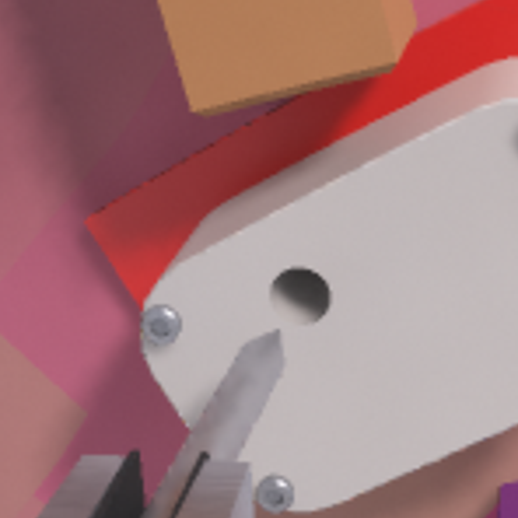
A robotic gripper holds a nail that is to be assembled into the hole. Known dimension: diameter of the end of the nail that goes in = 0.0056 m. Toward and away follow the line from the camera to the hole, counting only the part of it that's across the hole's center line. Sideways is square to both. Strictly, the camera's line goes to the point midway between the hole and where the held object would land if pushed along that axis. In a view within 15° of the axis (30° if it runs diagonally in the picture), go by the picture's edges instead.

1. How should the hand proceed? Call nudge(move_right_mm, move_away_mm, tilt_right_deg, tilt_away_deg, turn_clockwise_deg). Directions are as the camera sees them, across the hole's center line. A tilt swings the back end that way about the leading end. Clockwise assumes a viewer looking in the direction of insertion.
nudge(0.7, -4.2, 2, -1, 0)
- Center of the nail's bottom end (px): [277, 331]
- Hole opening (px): [300, 296]
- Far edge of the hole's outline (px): [288, 322]
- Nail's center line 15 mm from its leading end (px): [247, 385]
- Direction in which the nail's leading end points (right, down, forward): [0.12, -0.53, 0.84]
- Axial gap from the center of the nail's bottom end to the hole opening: 3 mm
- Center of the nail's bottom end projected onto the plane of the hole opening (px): [282, 322]
